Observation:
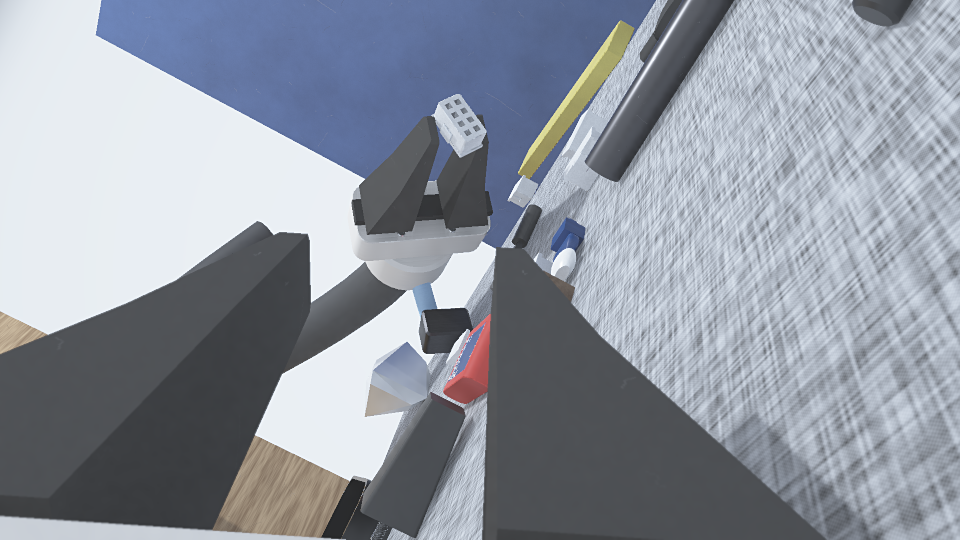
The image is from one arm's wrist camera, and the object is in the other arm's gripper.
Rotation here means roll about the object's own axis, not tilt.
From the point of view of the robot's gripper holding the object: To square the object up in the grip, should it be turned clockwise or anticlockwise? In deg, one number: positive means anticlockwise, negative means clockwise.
24

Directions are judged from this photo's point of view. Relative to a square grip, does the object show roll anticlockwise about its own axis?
yes

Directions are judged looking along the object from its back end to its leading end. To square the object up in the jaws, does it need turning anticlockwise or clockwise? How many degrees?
24 deg anticlockwise
